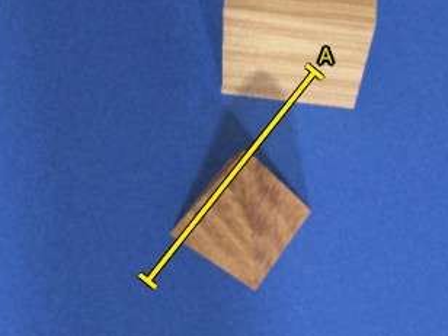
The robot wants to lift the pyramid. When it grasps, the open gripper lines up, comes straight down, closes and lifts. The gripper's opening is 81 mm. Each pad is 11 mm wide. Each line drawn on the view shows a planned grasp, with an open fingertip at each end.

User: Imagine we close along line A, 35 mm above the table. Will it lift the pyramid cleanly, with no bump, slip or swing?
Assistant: Yes
